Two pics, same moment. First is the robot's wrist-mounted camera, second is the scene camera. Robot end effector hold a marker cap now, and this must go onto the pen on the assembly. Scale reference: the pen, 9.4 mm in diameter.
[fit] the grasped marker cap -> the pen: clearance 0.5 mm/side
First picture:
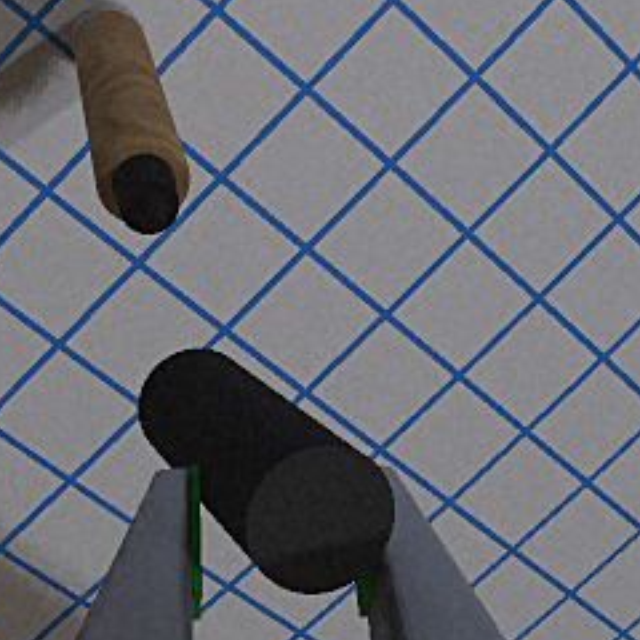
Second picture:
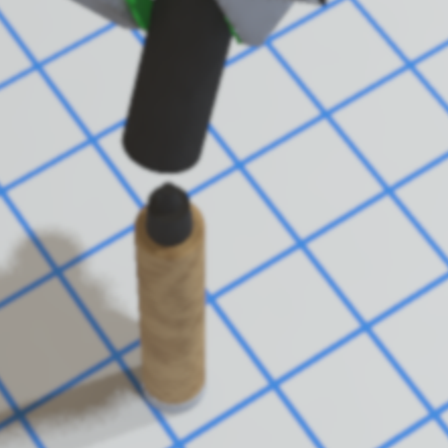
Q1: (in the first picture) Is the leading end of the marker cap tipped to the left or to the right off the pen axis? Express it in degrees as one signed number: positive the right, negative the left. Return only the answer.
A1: -11

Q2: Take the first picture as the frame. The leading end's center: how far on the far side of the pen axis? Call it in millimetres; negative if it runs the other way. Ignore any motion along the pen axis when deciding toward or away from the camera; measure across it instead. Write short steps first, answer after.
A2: The first picture: leading end at (195, 405), pen at (154, 225)
The second picture: leading end at (161, 146), pen at (168, 187)
Let g be the gap along the axis, d the offset away from the first picture's camera, and s the offset to the right in the first picture
s ≈ -0.4 mm
In the first picture it looks 22.4 mm out along the axis: 0.43 g + 0.9 d = 22.4
In the second picture it looks 7.1 mm out along the axis: 0.49 g - 0.87 d - 0.05 s = 7.1
Solving: g = 31.7 mm, d = 9.7 mm
Answer: +9.7

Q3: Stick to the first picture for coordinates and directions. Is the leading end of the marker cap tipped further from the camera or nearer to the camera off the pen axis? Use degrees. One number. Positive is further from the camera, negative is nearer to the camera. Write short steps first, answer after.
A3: Leading end at (195, 405)
30 mm back along its center line: (269, 473)
If it were straight, that would be at (232, 557)
The difference has a component of 62.9 px nearer to the camera
At about 7.69 px/mm, that's 62.9 / 7.69 = 8.2 mm
Its tail end leans asin(8.2 / 30) = 16° that way, so its leading end points further from the camera
Answer: +16
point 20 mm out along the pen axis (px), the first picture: (170, 291)
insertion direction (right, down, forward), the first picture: [-0.09, -0.36, 0.93]
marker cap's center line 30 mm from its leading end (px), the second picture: (193, 15)
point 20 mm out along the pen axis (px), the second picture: (166, 132)
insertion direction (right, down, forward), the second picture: [0.01, 0.58, 0.81]
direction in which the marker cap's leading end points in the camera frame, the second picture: [-0.18, 0.77, 0.61]
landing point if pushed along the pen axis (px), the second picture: (164, 234)
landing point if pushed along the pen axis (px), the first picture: (166, 286)

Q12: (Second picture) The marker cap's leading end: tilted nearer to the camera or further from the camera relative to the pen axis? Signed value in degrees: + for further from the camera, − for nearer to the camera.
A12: -15

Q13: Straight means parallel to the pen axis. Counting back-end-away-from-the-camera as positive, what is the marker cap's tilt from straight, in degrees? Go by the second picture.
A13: 15 degrees
